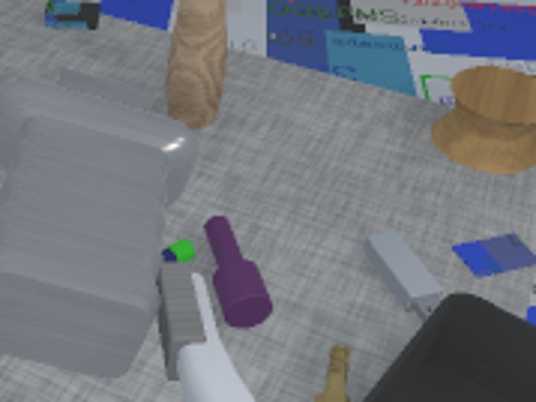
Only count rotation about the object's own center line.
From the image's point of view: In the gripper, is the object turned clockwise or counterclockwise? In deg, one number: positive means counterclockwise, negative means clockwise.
-14.0

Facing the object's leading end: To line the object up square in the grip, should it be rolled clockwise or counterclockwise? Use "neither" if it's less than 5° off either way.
clockwise

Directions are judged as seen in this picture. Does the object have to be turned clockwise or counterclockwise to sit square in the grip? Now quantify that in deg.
14.0° counterclockwise
